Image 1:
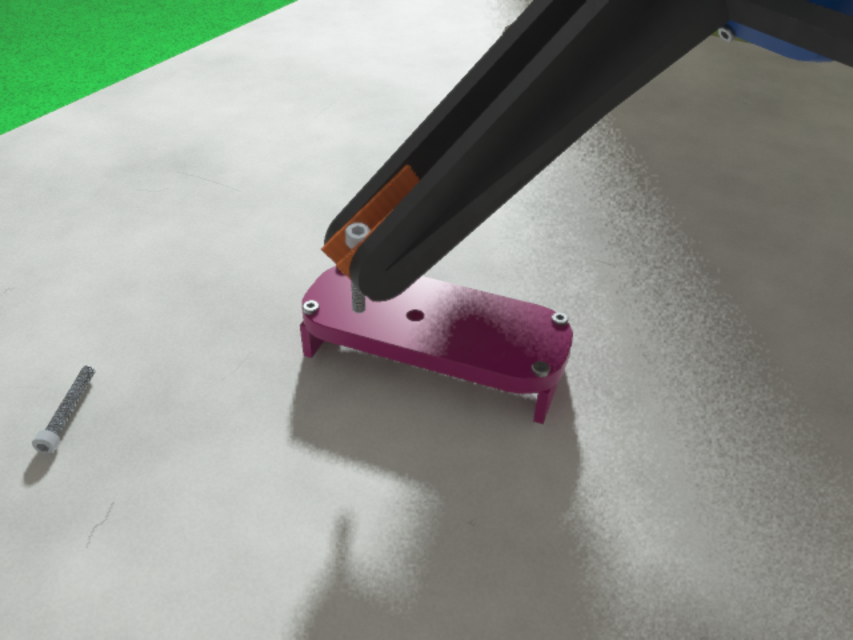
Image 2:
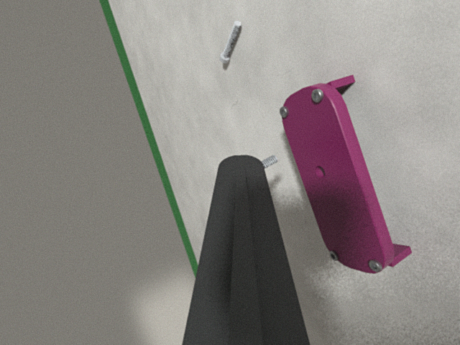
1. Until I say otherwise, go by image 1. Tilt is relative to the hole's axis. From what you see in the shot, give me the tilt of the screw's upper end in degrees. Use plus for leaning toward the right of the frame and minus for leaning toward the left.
2°
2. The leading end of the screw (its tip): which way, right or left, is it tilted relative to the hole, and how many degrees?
Left, 2°
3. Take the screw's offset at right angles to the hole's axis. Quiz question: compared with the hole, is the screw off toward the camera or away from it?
Toward it
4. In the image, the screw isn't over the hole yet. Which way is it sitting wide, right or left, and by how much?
Left, 16.0 mm
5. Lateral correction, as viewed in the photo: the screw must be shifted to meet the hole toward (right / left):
Right
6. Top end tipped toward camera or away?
toward
